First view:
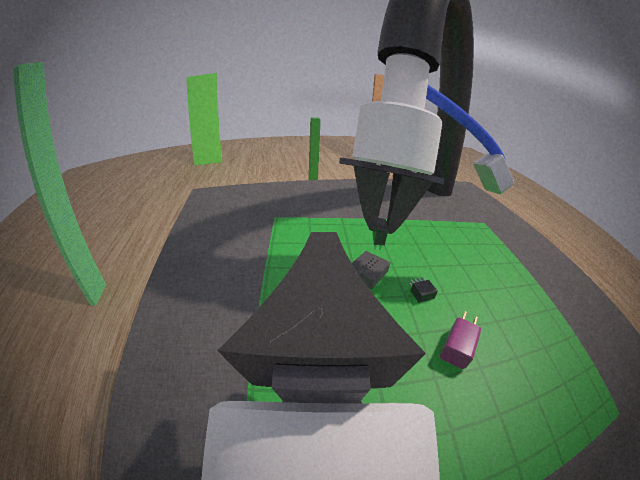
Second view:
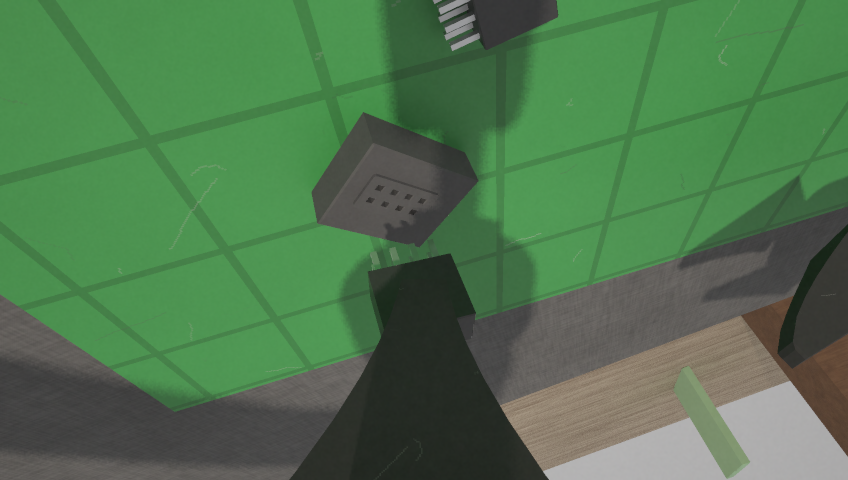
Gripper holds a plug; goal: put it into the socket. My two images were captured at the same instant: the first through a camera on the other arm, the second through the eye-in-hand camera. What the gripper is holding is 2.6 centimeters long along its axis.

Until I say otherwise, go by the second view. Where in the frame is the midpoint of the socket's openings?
(397, 201)
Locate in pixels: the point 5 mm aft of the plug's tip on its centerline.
(407, 268)
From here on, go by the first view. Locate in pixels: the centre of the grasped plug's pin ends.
(376, 245)
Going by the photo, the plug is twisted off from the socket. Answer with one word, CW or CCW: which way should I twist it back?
CW
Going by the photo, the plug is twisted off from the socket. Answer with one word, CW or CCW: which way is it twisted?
CCW
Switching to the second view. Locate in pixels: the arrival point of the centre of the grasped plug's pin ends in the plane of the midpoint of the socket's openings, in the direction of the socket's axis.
(384, 197)
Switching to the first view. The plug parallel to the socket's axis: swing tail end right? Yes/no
no
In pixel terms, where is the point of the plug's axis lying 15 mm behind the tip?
(379, 233)
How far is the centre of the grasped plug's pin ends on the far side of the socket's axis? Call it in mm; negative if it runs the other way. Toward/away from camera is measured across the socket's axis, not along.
4.0
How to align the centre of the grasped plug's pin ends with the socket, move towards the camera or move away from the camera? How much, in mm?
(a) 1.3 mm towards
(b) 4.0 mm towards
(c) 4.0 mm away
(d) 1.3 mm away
b
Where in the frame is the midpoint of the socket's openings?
(371, 262)
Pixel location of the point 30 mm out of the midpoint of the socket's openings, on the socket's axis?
(376, 239)
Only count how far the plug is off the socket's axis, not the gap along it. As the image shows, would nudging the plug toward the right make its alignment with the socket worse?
Yes
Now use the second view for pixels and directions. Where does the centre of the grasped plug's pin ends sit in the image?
(402, 253)
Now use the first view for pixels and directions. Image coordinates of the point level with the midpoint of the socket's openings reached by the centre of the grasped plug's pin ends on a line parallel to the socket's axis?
(373, 260)
